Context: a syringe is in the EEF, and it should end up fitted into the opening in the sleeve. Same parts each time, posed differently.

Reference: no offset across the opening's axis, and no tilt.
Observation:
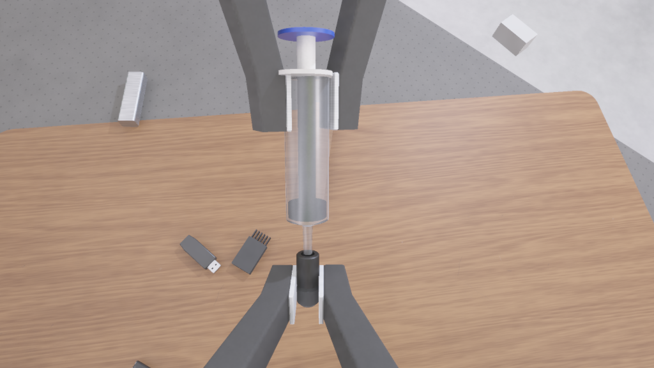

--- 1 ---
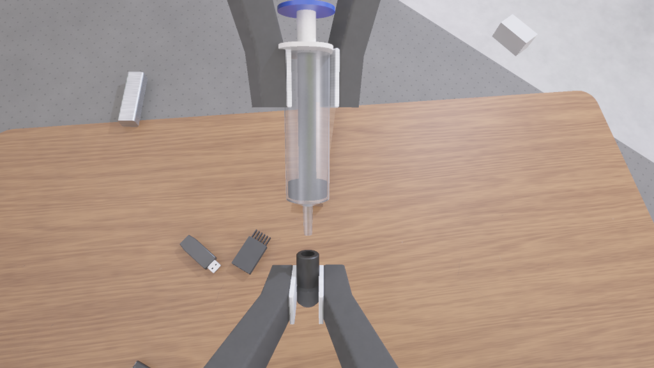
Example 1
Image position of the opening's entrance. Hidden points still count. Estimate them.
(307, 253)
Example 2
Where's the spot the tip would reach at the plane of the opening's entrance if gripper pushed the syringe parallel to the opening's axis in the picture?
(308, 254)
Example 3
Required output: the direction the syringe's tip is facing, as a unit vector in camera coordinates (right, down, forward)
[0.00, 0.98, 0.21]
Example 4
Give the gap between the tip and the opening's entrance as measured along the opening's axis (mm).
9.1 mm

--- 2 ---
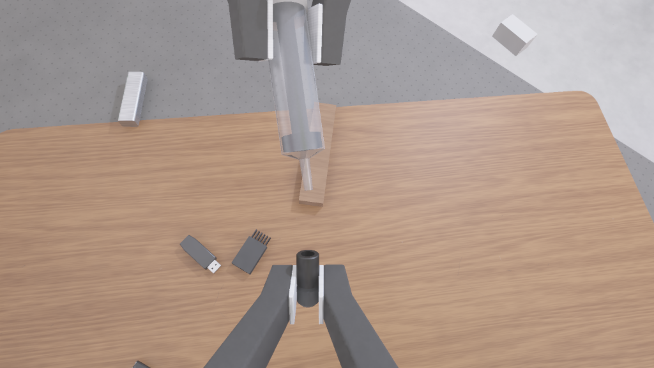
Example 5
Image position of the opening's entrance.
(307, 253)
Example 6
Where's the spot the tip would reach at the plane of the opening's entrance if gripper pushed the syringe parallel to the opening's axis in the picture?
(309, 255)
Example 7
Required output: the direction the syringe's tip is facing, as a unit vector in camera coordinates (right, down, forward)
[0.14, 0.99, 0.02]
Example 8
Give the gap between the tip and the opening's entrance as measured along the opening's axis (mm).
28.9 mm

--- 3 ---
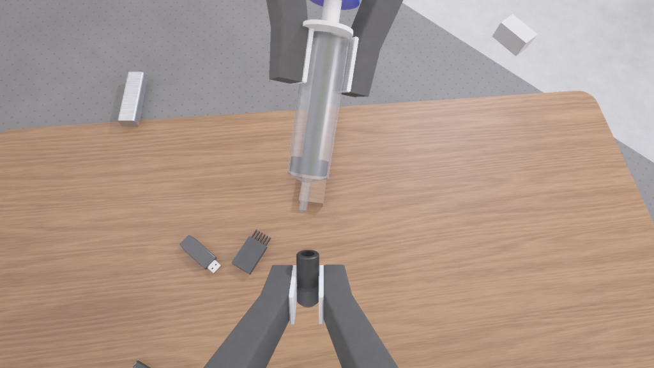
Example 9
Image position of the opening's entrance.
(307, 253)
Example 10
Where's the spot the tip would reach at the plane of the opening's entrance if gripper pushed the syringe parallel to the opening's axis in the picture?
(303, 248)
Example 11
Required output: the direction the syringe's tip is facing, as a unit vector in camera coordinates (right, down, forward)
[-0.15, 0.98, 0.14]
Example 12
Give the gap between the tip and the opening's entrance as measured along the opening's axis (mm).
17.7 mm

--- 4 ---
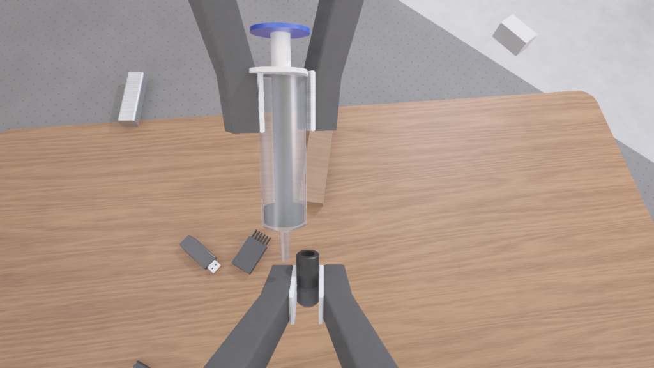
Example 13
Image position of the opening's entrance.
(307, 253)
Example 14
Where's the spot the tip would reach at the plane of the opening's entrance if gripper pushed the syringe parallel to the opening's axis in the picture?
(285, 260)
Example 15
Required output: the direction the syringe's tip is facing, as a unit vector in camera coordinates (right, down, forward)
[0.00, 0.98, 0.21]
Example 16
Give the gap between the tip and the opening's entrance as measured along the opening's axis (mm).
0.1 mm

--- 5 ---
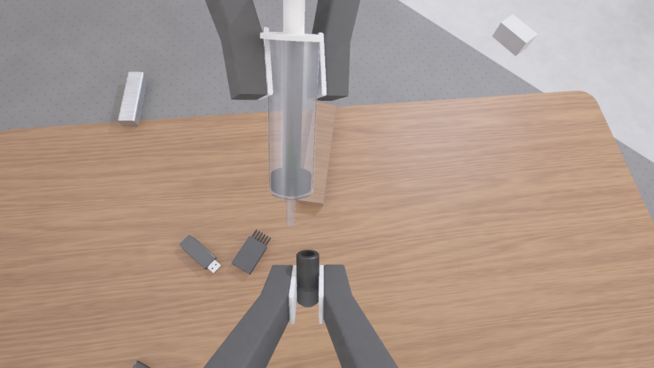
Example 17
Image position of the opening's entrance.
(307, 253)
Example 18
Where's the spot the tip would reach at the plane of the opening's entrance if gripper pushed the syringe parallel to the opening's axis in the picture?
(291, 253)
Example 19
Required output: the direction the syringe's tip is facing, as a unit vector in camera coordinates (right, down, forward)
[-0.05, 0.92, 0.40]
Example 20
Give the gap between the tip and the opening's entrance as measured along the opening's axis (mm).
13.6 mm

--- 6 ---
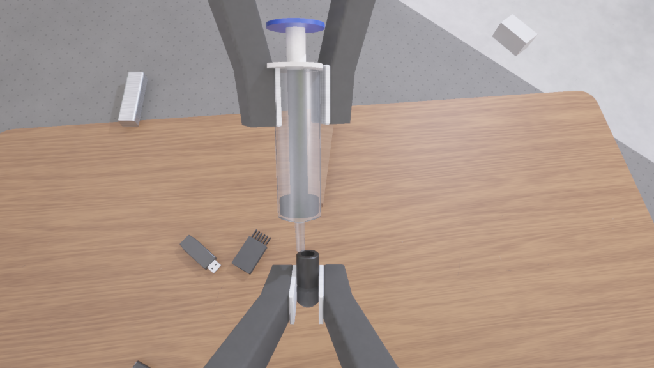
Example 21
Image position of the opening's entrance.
(307, 253)
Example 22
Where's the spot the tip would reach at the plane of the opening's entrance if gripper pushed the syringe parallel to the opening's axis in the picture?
(300, 255)
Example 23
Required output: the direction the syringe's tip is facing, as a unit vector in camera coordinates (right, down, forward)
[0.00, 0.97, 0.23]
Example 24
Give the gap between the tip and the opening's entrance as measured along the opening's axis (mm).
2.5 mm

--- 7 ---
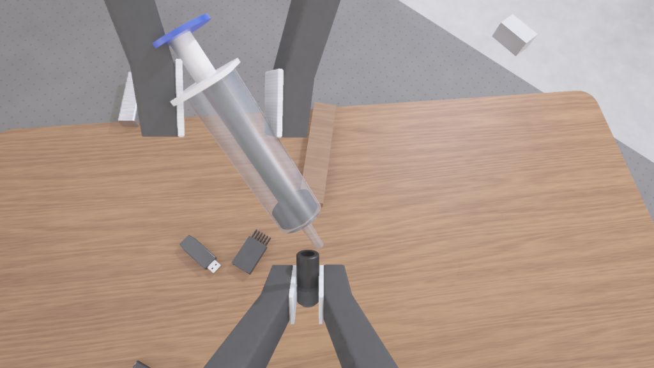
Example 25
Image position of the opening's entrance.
(307, 253)
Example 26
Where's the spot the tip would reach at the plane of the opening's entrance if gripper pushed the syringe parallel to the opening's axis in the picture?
(319, 264)
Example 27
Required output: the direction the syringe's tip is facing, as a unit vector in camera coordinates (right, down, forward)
[0.46, 0.78, 0.42]
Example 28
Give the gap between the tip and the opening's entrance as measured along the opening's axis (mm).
7.8 mm
